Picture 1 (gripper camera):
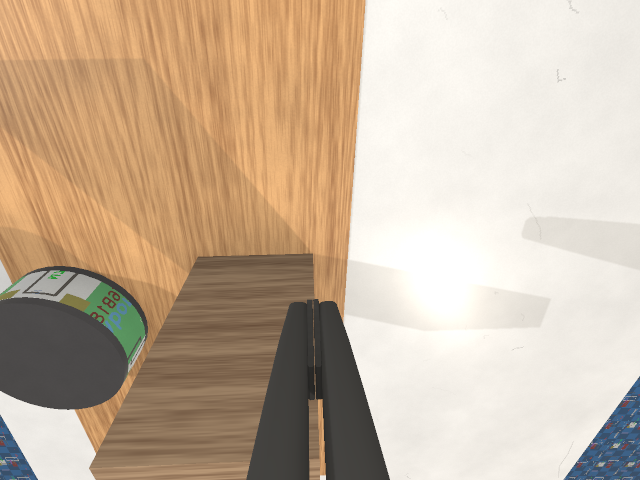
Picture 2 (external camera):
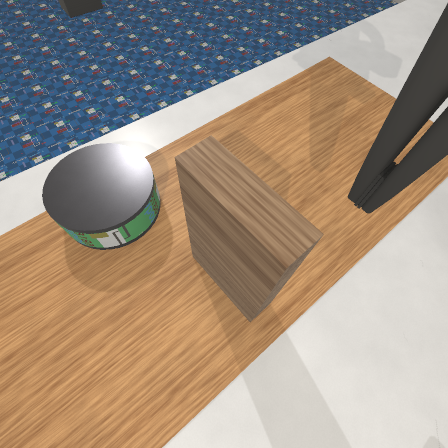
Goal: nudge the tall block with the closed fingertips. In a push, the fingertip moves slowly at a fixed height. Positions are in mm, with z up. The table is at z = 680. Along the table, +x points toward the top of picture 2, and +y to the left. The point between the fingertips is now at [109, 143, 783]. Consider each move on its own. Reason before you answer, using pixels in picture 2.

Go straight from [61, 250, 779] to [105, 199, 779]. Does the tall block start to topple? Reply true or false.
Center of mass: [234, 249]
Path: [134, 299] to [250, 211]
The push is 99 mm up, and the edge of the base is 11 mm past the center of mass.
Tipping takes table friction over about 0.1, and most tables have more.
Answer: true

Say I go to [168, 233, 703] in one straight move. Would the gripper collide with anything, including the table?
Path of the gripper's tip: [363, 200] to [196, 192]
Height above the table: 103 mm to 23 mm
Nothing is in the way.
Answer: No.
